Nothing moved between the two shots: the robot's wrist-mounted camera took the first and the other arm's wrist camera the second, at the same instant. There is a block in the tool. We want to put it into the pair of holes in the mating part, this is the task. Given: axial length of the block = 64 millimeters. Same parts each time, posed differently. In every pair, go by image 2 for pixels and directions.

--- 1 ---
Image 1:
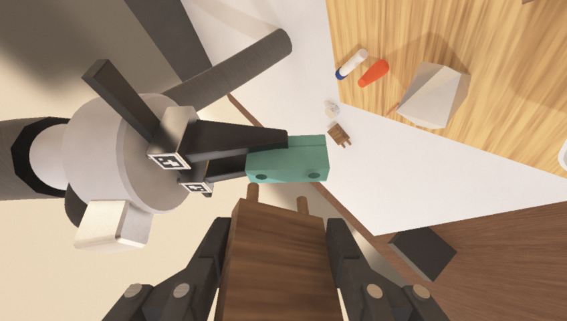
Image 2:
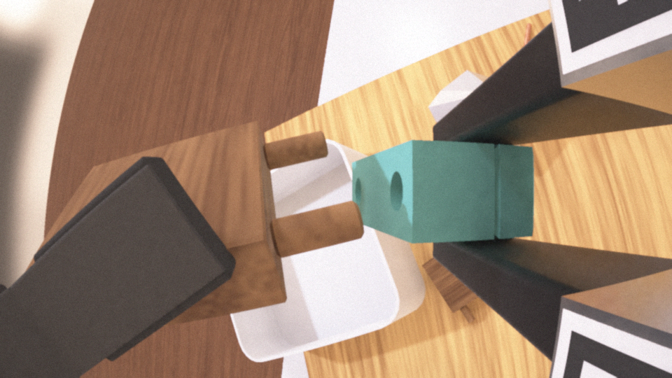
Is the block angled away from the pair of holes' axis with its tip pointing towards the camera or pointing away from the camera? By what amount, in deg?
Towards, 3°

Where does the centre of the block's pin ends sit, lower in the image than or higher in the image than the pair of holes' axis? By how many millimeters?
Higher, 3.7 mm

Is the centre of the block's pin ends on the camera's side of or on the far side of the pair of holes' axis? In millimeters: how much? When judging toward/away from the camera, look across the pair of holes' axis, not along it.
Camera's side, 5.6 mm

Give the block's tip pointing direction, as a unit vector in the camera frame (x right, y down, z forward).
[0.97, -0.23, 0.09]

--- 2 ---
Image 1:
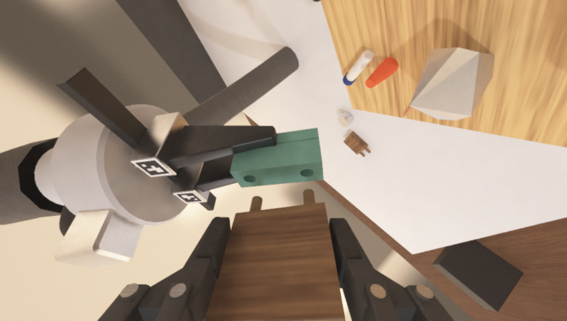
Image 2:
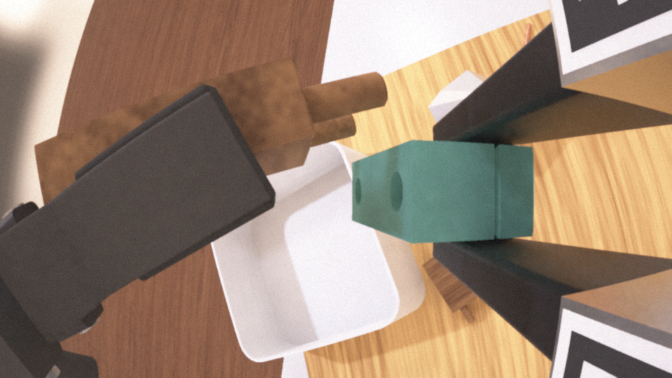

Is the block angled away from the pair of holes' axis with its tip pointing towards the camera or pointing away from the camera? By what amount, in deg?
0°

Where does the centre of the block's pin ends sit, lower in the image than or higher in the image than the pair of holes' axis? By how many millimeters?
Higher, 18.5 mm

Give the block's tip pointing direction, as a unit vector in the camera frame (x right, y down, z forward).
[0.96, -0.27, 0.11]

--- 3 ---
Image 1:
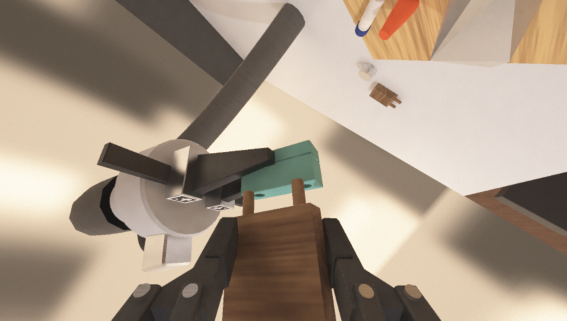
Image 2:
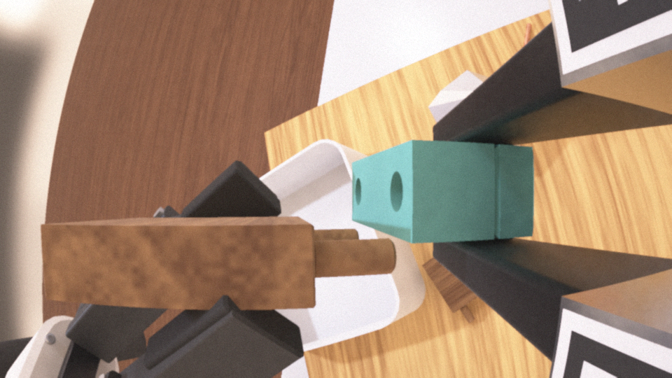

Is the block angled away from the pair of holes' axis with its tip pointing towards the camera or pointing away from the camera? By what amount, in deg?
Towards, 1°

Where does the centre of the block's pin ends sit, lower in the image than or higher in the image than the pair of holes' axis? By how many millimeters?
Lower, 12.5 mm

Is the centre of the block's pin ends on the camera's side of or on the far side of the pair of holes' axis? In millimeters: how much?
Far side, 1.0 mm

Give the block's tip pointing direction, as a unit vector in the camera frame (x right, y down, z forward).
[0.99, -0.01, 0.13]

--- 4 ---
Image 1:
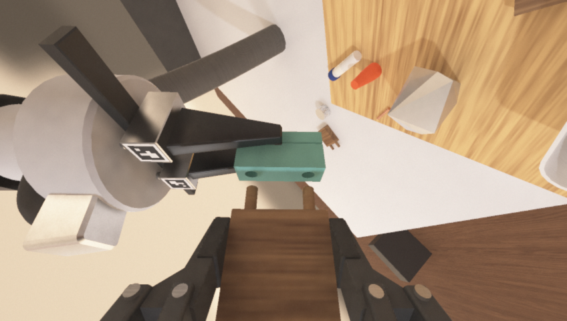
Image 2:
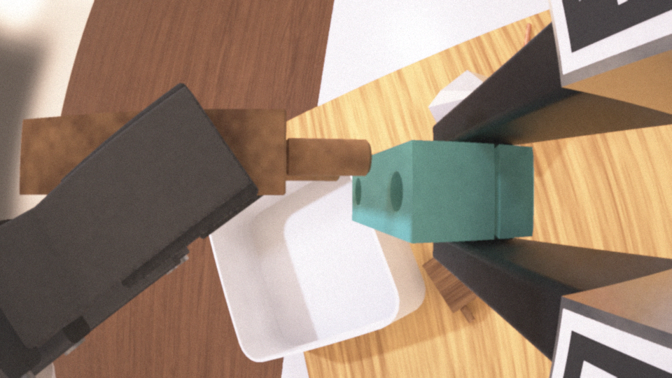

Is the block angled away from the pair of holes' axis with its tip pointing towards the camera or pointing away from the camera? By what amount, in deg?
0°

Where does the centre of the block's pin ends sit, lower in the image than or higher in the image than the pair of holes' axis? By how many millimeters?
Higher, 6.1 mm

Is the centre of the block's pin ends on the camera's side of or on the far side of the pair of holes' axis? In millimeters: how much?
Far side, 0.5 mm

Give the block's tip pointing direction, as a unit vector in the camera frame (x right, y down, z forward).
[0.99, 0.00, 0.15]

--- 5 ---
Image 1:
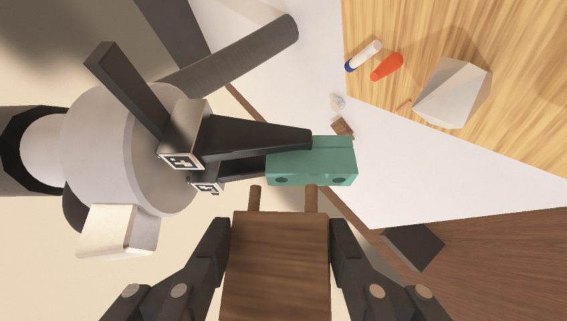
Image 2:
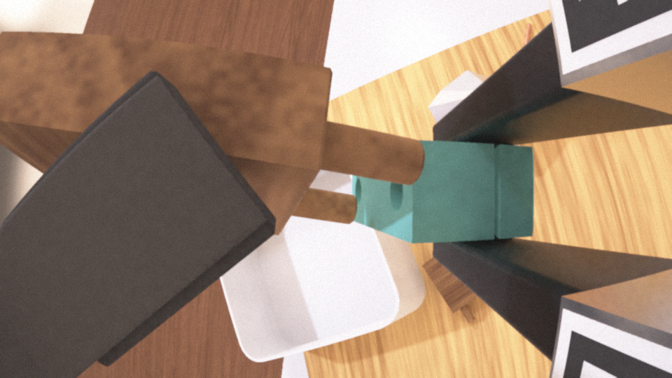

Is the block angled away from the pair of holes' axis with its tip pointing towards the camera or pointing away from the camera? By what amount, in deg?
Away, 3°

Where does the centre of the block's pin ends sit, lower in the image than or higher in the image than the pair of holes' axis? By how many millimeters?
0.0 mm

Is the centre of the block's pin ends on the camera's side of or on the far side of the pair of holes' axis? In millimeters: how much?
Camera's side, 15.5 mm

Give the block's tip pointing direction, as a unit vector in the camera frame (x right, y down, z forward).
[0.97, 0.16, 0.19]

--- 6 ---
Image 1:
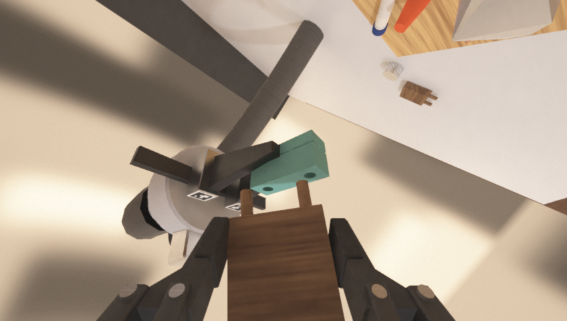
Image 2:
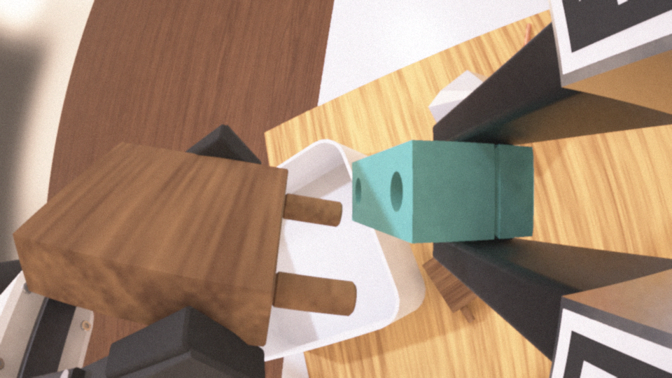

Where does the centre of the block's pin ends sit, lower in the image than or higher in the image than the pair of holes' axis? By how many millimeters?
Lower, 13.0 mm

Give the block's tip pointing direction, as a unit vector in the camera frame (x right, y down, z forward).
[0.98, 0.16, 0.14]
